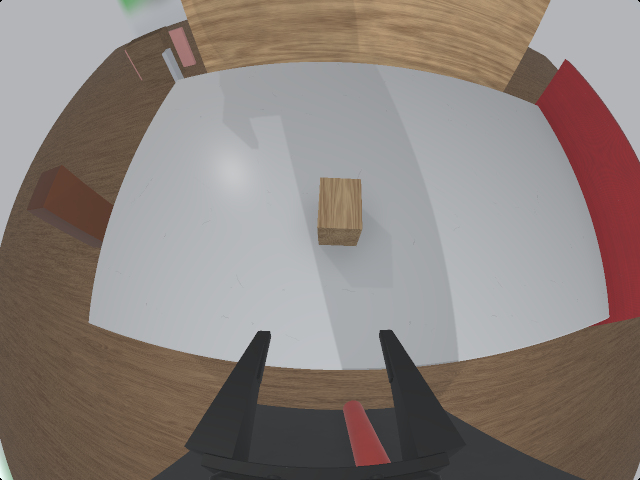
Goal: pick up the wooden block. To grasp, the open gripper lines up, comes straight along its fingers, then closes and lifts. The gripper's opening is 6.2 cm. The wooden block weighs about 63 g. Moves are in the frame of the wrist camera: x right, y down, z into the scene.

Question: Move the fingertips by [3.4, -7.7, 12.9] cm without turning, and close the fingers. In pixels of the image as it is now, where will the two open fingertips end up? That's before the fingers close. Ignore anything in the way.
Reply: [325, 218] and [382, 218]

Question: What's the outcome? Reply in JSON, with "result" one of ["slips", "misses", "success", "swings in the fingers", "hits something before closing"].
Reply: {"result": "hits something before closing"}

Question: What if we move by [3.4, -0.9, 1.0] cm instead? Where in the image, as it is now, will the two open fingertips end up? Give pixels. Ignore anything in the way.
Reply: [330, 314] and [427, 309]

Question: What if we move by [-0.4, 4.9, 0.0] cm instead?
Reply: [269, 400] and [366, 401]
